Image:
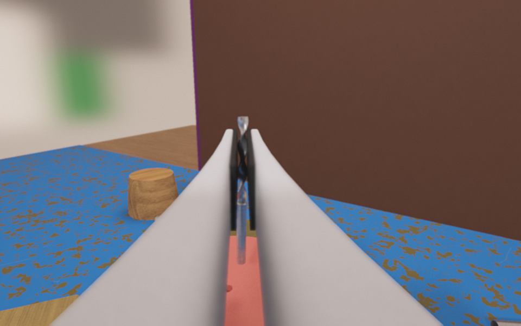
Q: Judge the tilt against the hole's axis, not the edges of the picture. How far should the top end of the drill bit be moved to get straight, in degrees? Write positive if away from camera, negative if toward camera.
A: +1.8°

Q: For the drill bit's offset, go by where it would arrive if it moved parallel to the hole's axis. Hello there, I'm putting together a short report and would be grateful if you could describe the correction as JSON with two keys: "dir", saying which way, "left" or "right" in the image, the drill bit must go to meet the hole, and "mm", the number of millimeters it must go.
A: {"dir": "left", "mm": 5.6}

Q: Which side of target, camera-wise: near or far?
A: Near.
